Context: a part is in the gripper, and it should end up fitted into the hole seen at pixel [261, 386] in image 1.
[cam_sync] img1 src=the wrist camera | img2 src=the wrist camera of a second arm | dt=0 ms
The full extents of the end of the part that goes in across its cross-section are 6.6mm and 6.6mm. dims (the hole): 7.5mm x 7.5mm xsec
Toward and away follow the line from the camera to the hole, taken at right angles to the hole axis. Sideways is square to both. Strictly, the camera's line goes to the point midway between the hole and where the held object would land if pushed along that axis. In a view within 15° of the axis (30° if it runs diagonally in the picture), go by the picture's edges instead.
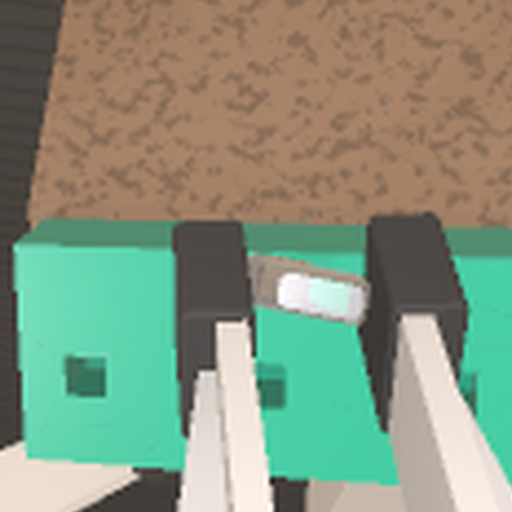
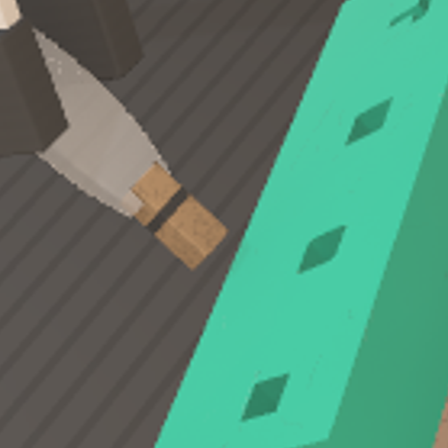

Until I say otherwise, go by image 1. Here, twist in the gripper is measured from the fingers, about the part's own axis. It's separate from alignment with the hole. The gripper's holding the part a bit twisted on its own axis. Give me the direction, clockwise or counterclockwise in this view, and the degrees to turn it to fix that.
Counterclockwise, 13°
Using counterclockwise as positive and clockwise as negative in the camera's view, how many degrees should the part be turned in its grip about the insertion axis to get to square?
+13°
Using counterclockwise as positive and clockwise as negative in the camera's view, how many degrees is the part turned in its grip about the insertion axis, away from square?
-13°
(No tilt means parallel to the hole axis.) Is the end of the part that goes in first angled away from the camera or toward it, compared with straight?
away
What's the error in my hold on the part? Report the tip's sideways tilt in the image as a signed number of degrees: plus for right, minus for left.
-7°
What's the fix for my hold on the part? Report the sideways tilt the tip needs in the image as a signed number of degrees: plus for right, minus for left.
7°
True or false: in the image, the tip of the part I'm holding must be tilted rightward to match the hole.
True
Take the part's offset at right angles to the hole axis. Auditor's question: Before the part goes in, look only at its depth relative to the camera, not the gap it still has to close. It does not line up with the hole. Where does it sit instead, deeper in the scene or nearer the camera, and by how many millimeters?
Nearer the camera, 20 mm
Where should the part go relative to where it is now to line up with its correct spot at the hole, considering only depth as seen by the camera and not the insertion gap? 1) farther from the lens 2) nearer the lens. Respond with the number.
1
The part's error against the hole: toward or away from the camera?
Toward
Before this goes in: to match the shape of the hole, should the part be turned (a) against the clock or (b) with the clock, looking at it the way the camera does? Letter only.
a
